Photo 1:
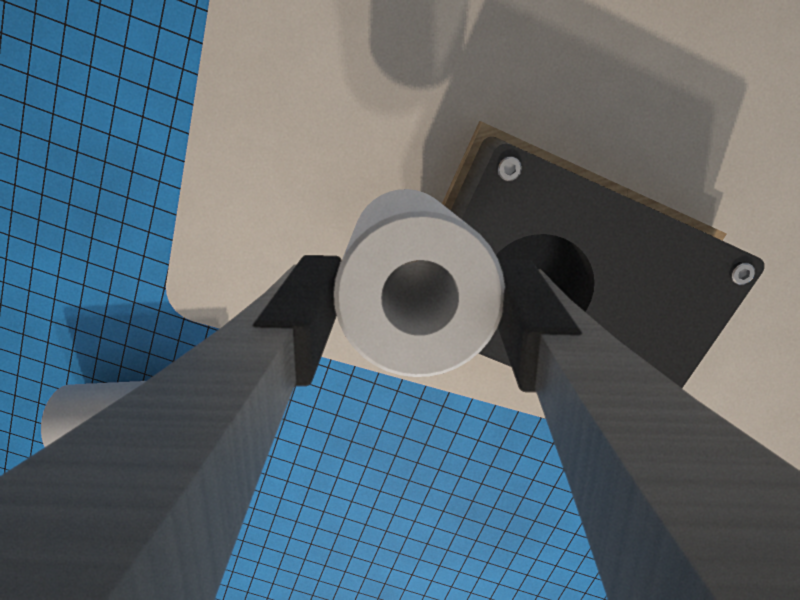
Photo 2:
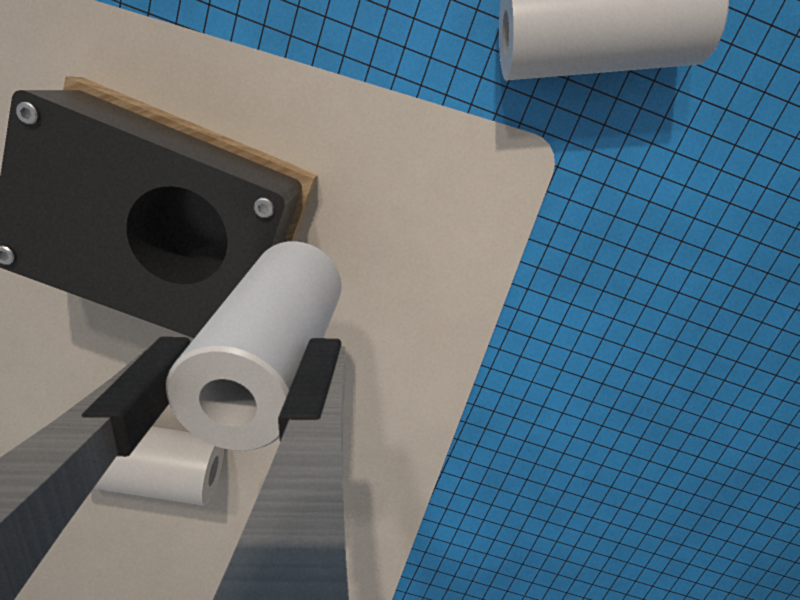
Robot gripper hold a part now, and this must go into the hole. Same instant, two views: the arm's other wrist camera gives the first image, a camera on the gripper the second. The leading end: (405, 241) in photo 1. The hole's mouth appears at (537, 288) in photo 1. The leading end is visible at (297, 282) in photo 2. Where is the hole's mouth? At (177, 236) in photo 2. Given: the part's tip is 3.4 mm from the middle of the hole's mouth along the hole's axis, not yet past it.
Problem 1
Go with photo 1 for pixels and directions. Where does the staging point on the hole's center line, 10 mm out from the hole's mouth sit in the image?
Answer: (545, 301)
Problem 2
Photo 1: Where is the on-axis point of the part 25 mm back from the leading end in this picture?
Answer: (409, 258)
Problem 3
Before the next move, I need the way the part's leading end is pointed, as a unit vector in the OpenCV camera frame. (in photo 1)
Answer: [-0.03, -0.25, 0.97]
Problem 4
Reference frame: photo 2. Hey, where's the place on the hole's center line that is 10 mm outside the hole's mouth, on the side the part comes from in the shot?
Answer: (163, 245)
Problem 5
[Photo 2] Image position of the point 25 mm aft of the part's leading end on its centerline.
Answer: (275, 322)
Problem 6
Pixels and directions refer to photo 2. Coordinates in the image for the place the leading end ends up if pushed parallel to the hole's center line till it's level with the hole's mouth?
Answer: (299, 279)
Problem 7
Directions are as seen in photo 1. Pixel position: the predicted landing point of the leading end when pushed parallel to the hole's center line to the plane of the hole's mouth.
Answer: (405, 238)
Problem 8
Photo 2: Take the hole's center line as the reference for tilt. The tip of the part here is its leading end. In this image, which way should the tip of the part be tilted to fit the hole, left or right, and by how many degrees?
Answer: Left, 3 degrees
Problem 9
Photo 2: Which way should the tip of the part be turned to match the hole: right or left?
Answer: Left
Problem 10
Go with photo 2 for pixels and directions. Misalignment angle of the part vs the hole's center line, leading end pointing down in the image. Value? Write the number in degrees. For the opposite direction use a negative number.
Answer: -6
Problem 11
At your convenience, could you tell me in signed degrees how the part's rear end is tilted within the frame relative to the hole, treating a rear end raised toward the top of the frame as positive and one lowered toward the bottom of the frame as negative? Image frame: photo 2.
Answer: -6°
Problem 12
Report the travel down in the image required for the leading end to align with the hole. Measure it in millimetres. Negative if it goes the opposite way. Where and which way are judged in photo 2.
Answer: -13.7
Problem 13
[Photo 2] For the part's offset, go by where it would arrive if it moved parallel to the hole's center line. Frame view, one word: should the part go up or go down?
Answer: up
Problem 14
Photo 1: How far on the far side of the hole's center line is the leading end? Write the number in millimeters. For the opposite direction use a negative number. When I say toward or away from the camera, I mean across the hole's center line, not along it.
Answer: -25.8
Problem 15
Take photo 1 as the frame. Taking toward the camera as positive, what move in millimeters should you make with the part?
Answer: -25.8 mm
